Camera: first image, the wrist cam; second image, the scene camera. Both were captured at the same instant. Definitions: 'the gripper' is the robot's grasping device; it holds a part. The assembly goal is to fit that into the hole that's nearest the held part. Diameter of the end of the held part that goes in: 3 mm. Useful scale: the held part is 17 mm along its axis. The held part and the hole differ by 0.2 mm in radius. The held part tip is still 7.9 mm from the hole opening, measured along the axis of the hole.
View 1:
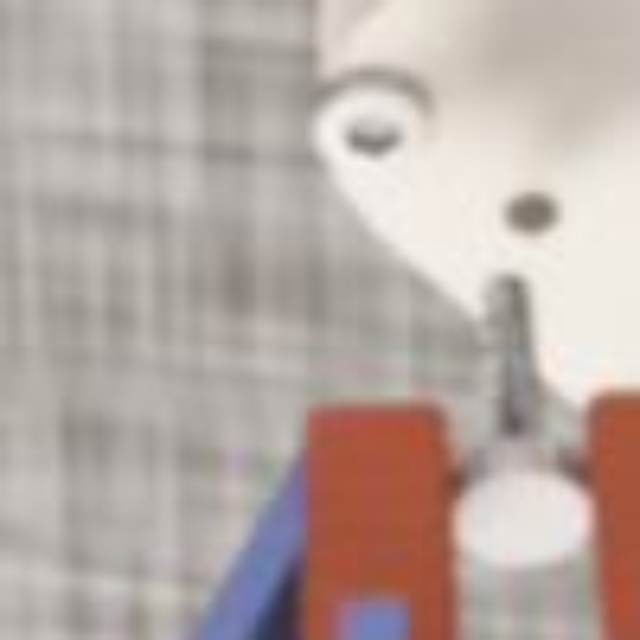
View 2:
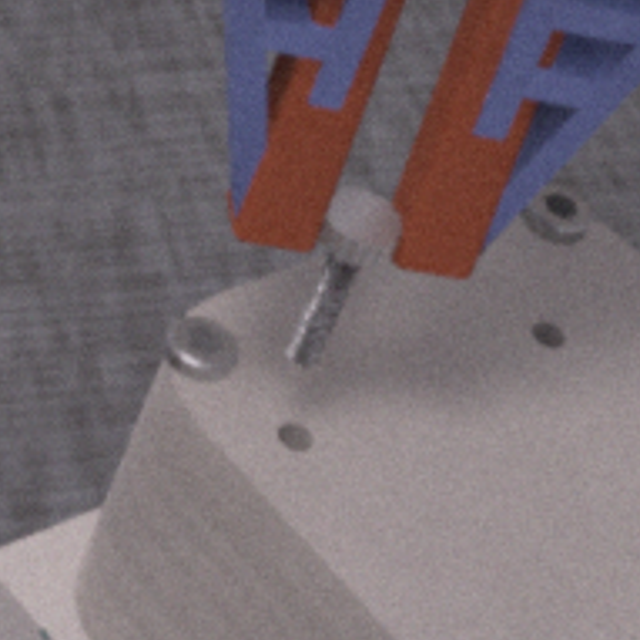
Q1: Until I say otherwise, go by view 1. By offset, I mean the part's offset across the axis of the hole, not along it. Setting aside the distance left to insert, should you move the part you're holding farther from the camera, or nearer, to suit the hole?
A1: Farther
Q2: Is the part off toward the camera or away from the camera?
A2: toward the camera
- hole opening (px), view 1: (532, 214)
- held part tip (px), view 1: (505, 290)
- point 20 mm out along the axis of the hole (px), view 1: (550, 475)
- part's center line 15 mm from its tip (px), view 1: (520, 494)
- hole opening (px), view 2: (295, 437)
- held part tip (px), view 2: (302, 355)
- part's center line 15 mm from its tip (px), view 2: (357, 232)
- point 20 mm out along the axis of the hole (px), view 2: (366, 274)
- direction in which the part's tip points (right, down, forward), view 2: [-0.38, 0.75, 0.55]
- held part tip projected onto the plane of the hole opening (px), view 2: (275, 418)
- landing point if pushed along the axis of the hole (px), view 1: (499, 191)
